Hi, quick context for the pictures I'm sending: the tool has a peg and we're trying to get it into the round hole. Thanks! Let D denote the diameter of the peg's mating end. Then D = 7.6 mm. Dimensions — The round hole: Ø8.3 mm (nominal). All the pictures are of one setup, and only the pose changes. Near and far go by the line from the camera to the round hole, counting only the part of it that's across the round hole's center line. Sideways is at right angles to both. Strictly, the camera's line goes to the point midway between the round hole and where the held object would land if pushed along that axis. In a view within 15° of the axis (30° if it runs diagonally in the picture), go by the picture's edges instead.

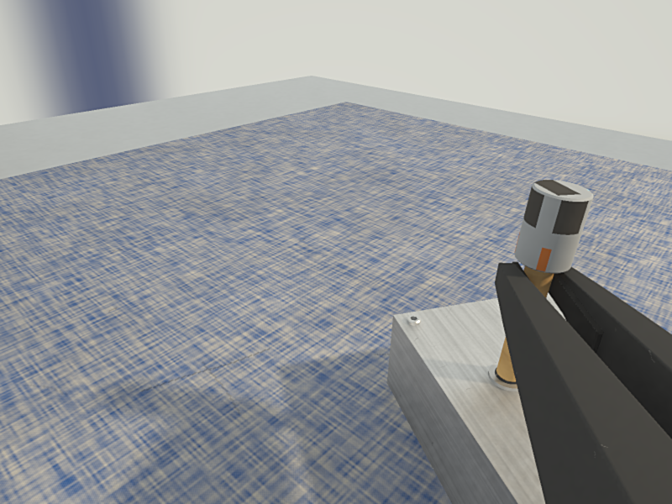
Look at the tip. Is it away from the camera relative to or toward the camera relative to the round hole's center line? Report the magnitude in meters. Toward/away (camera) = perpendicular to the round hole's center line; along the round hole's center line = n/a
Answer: Toward, 0.0001 m
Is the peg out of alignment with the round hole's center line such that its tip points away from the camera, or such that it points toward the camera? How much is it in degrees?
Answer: Toward, 2.1°
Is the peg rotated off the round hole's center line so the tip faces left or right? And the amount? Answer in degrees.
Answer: Left, 1.7°
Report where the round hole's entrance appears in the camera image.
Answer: (508, 374)
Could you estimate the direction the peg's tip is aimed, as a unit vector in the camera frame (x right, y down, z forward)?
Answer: [-0.06, 0.88, 0.46]

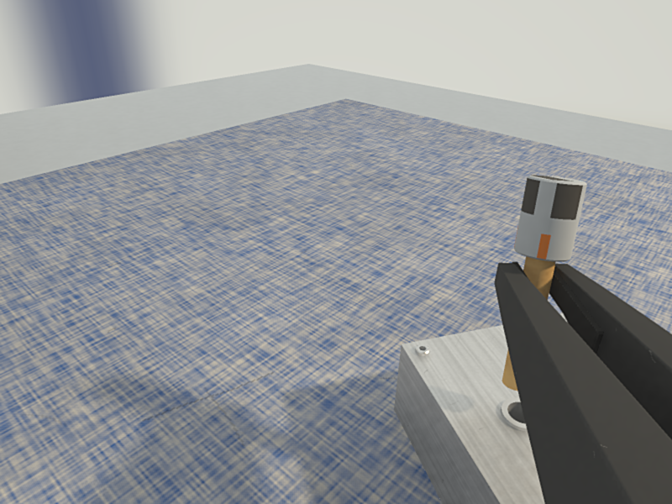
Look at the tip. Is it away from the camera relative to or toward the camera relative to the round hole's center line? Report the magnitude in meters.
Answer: Away, 0.0002 m
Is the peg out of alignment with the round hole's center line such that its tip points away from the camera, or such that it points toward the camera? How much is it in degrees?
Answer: Toward, 15.1°
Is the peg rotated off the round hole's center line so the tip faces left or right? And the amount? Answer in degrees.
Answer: Right, 3.6°
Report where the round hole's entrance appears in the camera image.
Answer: (522, 412)
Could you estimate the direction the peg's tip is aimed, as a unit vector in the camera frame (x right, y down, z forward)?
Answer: [-0.09, 0.96, 0.26]

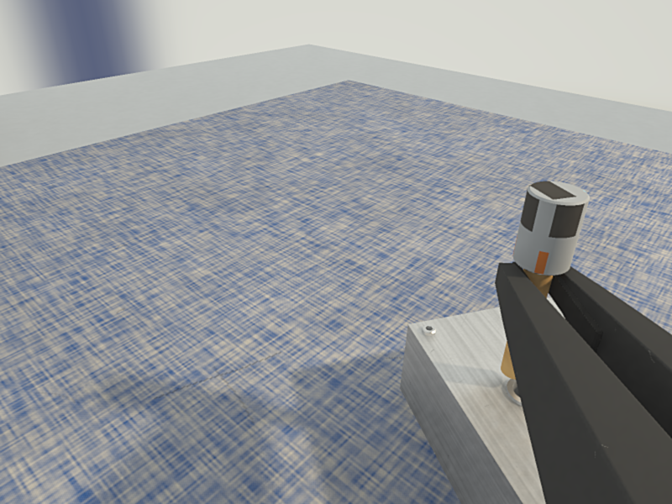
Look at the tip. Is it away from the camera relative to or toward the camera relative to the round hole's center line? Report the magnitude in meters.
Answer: Away, 0.0025 m
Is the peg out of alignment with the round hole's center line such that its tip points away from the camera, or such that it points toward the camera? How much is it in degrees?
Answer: Toward, 1.4°
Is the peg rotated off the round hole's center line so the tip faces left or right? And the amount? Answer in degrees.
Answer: Right, 1.5°
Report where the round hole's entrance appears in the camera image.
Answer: (526, 390)
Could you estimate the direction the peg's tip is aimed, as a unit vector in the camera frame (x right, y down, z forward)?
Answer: [-0.01, 0.87, 0.50]

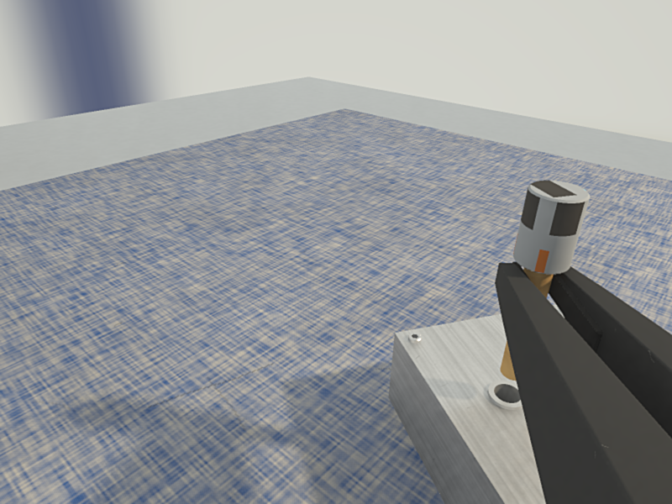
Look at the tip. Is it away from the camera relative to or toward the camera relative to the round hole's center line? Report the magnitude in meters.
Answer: 0.0000 m
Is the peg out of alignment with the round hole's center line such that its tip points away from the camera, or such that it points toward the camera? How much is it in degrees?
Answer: 0.0°
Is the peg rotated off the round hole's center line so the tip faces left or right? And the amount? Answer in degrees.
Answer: 0.0°
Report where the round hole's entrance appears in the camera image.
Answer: (507, 393)
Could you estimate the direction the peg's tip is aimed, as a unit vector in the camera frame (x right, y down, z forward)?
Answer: [-0.02, 0.88, 0.48]

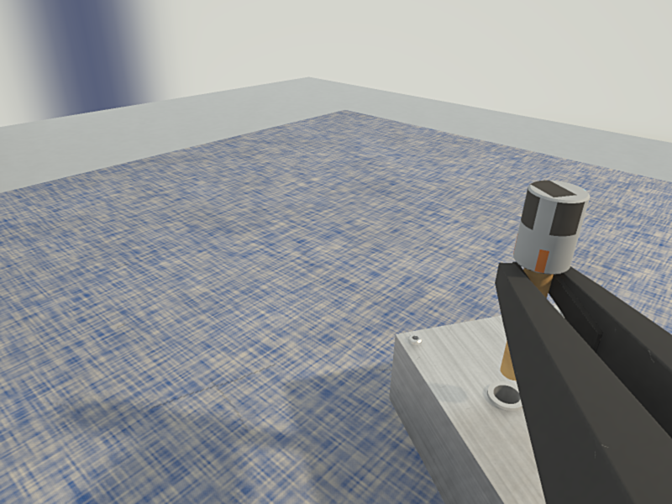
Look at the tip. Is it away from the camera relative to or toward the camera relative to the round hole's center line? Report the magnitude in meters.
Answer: Toward, 0.0015 m
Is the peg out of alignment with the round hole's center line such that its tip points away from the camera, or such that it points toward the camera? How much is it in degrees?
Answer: 0.0°
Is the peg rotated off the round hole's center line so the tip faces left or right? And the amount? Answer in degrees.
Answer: 0.0°
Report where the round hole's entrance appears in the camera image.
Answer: (506, 394)
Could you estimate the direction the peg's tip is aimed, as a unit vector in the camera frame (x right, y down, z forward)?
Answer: [-0.02, 0.88, 0.48]

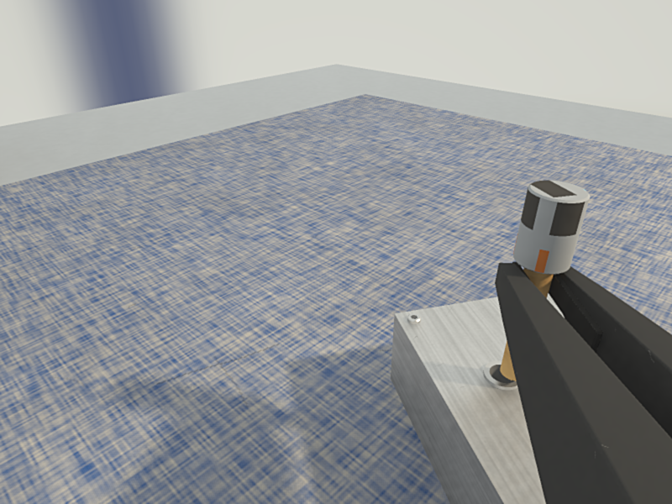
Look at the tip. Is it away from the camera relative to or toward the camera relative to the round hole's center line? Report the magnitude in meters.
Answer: Toward, 0.0014 m
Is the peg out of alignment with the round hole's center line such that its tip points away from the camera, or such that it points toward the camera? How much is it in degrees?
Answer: Toward, 1.9°
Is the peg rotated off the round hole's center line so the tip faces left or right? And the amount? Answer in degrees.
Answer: Left, 1.0°
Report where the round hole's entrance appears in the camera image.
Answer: (503, 373)
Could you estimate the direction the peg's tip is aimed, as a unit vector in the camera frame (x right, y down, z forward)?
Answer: [-0.02, 0.88, 0.48]

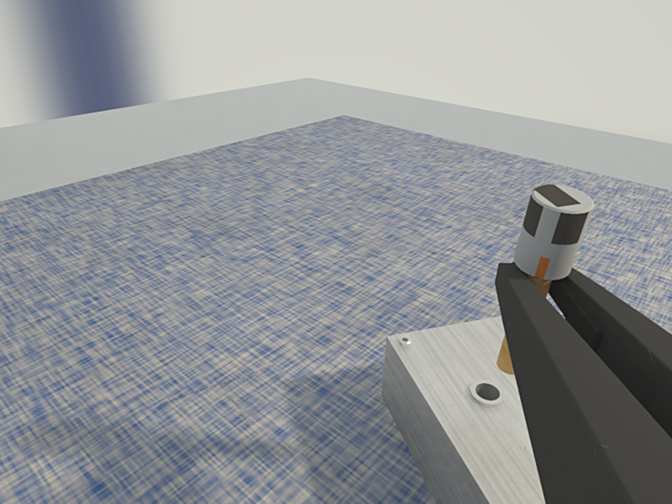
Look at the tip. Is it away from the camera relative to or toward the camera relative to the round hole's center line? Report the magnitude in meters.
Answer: Toward, 0.0076 m
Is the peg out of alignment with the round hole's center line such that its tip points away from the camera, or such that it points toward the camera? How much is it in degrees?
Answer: Away, 5.5°
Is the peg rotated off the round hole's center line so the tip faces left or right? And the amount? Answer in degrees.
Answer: Left, 2.6°
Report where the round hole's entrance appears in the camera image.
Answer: (487, 391)
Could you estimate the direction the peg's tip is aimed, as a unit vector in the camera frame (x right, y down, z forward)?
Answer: [-0.02, 0.82, 0.57]

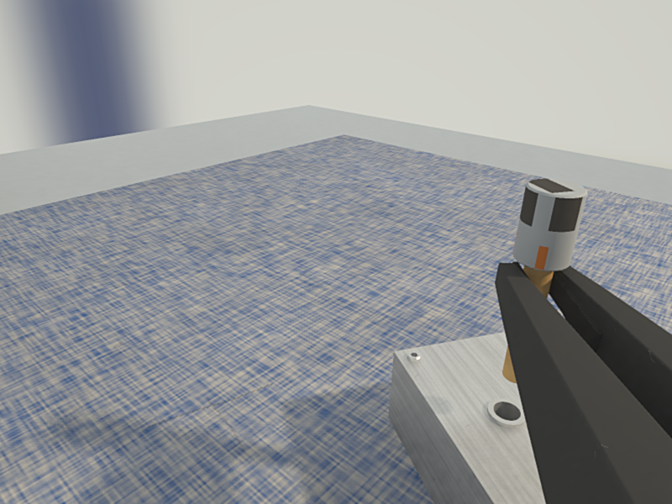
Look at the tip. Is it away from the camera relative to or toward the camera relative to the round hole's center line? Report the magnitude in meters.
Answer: Away, 0.0001 m
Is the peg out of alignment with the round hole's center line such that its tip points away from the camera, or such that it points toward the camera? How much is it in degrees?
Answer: Toward, 0.1°
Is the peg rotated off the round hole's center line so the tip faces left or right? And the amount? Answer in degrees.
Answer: Right, 0.1°
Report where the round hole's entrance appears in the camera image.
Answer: (507, 410)
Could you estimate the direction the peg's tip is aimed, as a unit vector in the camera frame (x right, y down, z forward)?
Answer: [-0.02, 0.90, 0.43]
